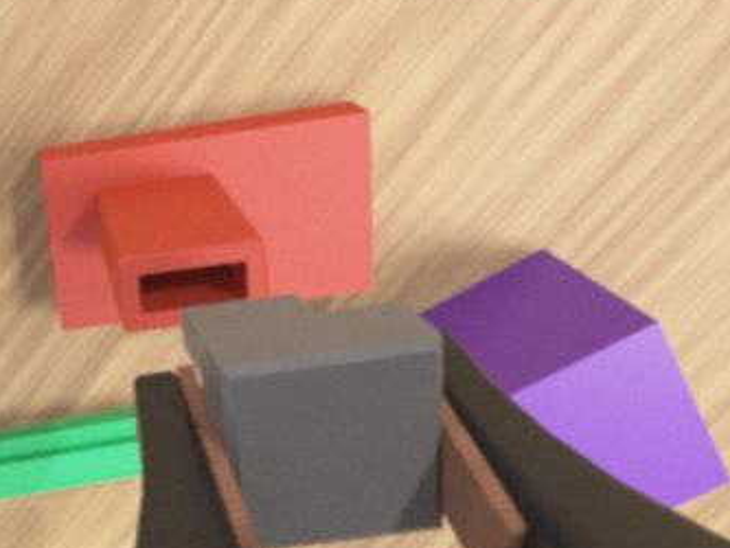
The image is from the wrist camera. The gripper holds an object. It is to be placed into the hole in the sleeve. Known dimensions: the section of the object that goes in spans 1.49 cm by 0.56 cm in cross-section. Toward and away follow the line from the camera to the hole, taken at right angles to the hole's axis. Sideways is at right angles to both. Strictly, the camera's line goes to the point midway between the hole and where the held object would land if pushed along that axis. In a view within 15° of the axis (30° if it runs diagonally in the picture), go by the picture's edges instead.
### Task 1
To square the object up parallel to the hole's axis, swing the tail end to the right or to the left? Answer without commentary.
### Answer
Left
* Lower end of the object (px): (240, 321)
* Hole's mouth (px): (193, 287)
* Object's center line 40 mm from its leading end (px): (330, 445)
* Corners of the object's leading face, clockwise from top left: (180, 309), (297, 291), (299, 332), (183, 349)
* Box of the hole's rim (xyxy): [137, 260, 249, 314]
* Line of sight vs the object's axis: 22.4°
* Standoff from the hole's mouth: 15.5 mm
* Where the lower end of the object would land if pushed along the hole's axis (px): (220, 286)
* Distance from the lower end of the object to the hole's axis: 3.7 mm
